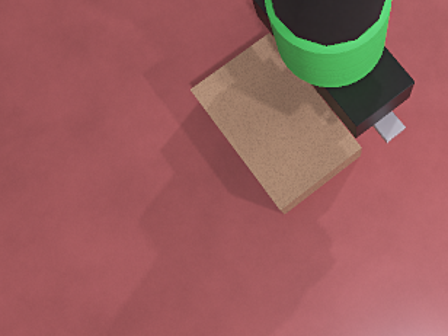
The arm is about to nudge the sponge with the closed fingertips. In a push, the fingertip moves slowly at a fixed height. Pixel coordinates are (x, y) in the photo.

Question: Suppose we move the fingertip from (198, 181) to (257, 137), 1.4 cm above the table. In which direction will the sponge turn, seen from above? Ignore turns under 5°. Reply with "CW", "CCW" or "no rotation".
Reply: no rotation
